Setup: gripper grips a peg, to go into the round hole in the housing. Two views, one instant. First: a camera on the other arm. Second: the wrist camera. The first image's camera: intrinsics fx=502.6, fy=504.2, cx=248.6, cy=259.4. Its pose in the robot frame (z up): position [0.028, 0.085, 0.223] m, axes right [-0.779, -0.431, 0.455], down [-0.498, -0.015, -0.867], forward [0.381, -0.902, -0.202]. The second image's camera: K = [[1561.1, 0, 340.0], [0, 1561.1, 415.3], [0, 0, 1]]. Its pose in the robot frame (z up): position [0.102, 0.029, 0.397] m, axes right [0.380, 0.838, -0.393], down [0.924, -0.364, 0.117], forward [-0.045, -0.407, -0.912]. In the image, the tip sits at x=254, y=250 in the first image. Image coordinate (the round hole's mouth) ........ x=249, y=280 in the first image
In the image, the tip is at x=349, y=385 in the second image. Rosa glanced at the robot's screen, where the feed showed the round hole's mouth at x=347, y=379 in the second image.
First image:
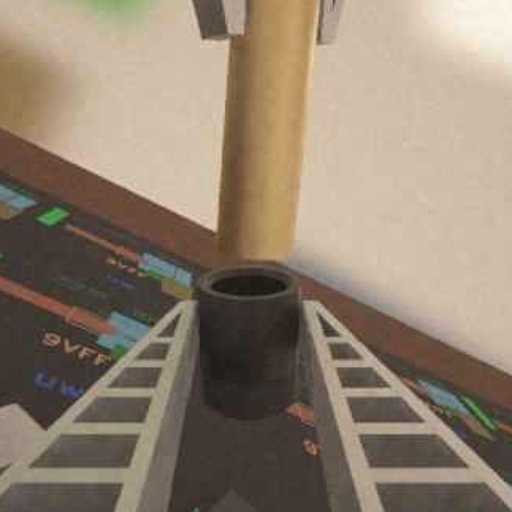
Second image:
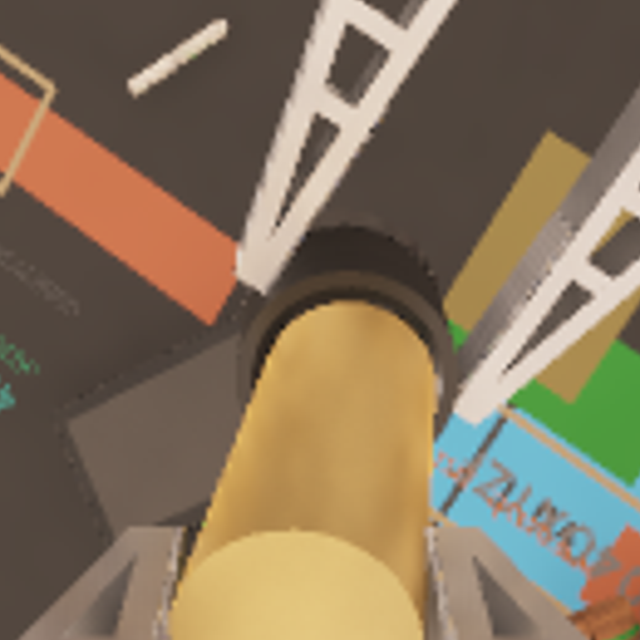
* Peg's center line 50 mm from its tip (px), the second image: x=320, y=523
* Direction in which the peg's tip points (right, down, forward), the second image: [0.07, -0.33, 0.94]

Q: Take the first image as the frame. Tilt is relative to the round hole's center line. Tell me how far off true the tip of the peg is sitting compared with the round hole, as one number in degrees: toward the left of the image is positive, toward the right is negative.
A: 5°

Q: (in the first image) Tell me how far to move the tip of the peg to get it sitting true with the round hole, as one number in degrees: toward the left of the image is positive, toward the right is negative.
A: -5°
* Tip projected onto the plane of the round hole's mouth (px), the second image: x=347, y=361

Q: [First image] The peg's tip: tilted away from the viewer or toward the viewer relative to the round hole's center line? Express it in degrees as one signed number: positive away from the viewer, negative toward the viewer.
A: -2

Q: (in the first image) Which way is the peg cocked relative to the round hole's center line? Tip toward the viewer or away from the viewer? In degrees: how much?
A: Toward, 2 degrees

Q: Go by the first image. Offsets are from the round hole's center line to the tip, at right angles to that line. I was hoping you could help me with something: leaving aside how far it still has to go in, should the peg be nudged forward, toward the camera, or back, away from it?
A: back

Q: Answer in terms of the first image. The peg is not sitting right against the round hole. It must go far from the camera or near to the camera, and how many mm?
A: Far from the camera, by 2.4 mm.
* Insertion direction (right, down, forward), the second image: [-0.02, -0.34, 0.94]

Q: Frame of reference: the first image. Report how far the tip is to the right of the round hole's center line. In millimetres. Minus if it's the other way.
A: 1.7

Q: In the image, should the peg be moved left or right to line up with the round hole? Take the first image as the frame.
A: Left
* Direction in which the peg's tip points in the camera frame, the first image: [-0.08, 0.96, 0.25]
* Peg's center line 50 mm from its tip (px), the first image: x=269, y=81
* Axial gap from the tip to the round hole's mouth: 11.1 mm
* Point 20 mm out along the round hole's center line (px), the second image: x=351, y=426
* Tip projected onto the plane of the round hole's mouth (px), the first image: x=254, y=283
